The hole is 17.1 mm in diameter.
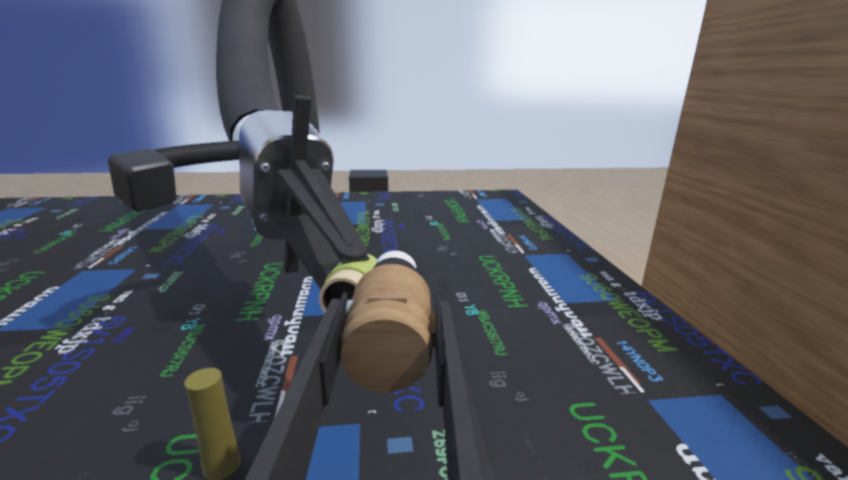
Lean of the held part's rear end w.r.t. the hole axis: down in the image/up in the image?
down

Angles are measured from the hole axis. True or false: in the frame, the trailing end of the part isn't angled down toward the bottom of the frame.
False
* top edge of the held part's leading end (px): [395, 251]
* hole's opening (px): [343, 300]
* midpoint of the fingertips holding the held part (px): [391, 311]
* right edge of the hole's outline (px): [362, 301]
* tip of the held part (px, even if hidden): [395, 269]

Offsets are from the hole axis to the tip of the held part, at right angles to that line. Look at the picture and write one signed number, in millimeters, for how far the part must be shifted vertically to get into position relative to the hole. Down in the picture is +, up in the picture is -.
+17.1 mm

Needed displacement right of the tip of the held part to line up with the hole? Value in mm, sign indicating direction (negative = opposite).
-24.0
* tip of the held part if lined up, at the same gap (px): [339, 305]
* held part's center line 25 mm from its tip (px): [391, 300]
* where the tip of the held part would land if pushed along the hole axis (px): [397, 265]
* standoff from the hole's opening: 5.2 mm
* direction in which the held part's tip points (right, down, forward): [-0.01, -0.37, 0.93]

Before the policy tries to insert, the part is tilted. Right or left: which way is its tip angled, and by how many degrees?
Left, 7 degrees
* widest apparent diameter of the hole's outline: 40 px
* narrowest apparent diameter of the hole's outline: 35 px
